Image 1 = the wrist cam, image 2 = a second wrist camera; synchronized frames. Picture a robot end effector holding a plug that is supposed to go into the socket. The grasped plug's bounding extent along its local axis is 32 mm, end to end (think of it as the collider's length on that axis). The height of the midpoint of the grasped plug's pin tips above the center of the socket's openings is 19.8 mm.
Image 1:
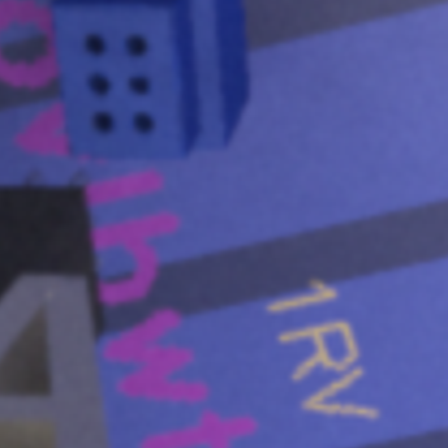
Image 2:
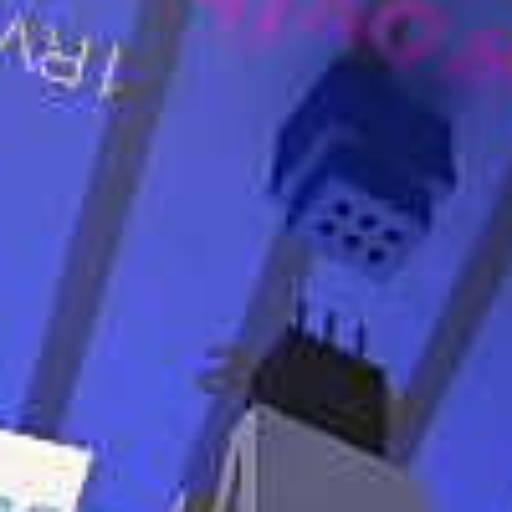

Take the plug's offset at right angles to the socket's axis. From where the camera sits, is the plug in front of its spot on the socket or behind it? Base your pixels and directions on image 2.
in front
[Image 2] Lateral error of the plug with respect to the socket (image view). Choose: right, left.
Left
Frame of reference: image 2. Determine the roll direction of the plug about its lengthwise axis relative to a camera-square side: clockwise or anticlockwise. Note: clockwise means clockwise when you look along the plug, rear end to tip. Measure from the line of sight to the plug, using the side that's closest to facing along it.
Clockwise
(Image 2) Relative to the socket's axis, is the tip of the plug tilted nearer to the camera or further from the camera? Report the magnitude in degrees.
0°
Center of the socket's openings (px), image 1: (118, 85)
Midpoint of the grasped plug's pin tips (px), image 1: (65, 219)
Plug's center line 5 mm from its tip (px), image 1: (49, 246)
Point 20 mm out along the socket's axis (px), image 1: (60, 171)
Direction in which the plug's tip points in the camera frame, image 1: [0.00, -0.48, 0.88]
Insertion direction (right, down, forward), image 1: [0.00, -0.48, 0.88]
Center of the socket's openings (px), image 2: (359, 233)
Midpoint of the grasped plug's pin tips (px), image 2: (322, 327)
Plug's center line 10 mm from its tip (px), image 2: (317, 393)
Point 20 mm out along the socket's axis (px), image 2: (354, 346)
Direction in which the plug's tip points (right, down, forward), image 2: [0.00, -0.56, 0.83]
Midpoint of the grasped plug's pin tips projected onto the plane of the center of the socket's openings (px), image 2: (330, 216)
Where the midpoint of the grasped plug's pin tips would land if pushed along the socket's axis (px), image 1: (122, 130)
